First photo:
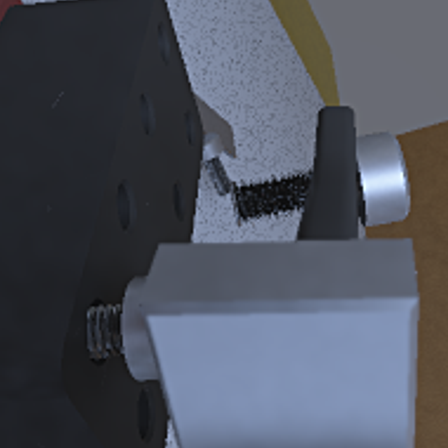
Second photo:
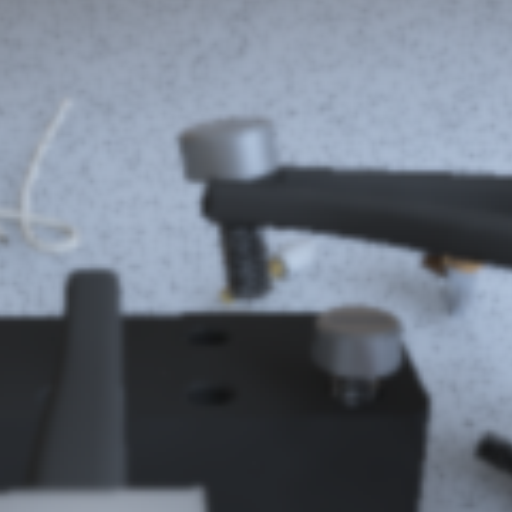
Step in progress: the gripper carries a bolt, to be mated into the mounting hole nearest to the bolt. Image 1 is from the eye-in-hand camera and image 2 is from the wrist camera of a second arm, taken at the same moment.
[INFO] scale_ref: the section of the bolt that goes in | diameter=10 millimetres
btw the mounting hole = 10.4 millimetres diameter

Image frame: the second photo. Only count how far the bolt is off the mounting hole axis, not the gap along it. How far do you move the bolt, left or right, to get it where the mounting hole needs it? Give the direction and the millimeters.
8.8 mm left
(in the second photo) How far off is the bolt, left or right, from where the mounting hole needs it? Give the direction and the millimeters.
8.8 mm right
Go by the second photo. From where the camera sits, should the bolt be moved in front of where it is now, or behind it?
behind
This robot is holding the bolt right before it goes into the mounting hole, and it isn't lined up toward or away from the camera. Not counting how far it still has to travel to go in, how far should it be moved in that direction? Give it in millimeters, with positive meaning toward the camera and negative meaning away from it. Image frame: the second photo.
-5.7 mm
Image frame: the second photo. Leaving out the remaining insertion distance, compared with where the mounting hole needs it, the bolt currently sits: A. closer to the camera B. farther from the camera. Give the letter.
A
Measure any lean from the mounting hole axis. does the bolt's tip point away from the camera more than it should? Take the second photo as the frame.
no
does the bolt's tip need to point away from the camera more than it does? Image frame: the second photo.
yes
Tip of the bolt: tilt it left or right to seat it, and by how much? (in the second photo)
Left by 8.0°
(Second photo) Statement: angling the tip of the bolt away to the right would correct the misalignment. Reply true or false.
false
